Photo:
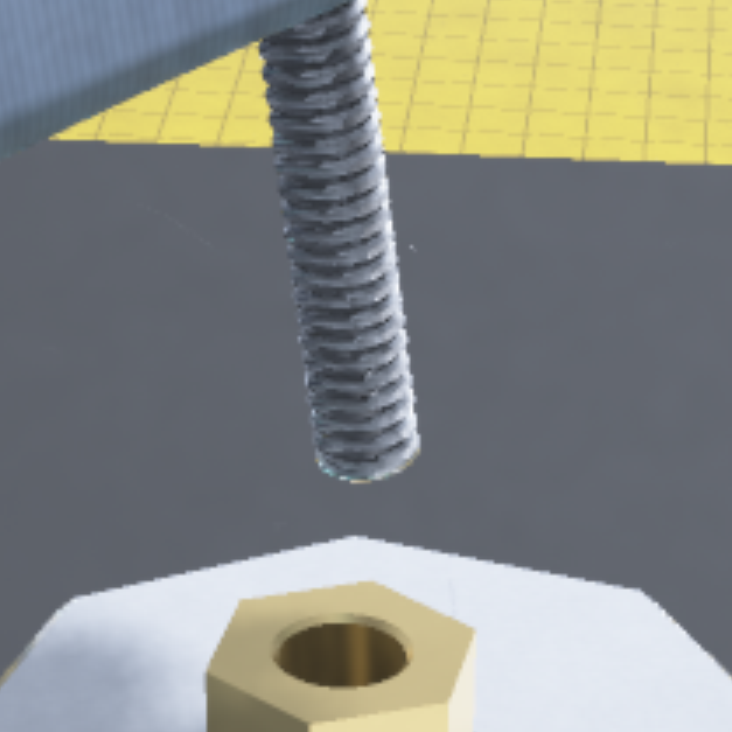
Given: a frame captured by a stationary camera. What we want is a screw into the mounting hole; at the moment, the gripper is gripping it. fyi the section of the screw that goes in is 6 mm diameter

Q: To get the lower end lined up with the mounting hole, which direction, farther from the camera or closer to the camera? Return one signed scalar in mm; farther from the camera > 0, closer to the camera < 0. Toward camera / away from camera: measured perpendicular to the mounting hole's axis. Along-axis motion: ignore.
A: -1

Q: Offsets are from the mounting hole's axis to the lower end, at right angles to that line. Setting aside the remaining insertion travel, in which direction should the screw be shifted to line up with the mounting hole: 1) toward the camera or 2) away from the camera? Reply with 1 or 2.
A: 1

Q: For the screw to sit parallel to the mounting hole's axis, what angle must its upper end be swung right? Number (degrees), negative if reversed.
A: 7

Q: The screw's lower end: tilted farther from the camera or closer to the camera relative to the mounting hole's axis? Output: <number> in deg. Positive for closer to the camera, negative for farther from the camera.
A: -4

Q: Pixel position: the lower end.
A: (368, 455)

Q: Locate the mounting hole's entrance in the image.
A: (342, 650)

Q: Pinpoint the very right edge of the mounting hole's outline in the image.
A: (406, 650)

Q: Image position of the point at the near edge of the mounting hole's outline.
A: (341, 684)

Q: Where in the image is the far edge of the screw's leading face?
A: (367, 427)

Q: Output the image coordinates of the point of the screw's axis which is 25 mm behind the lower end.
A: (313, 35)

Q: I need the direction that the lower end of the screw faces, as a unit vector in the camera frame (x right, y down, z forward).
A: [0.08, 0.72, 0.69]

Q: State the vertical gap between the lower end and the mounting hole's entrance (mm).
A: 12 mm

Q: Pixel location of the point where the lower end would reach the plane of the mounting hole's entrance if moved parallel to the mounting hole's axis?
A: (366, 643)
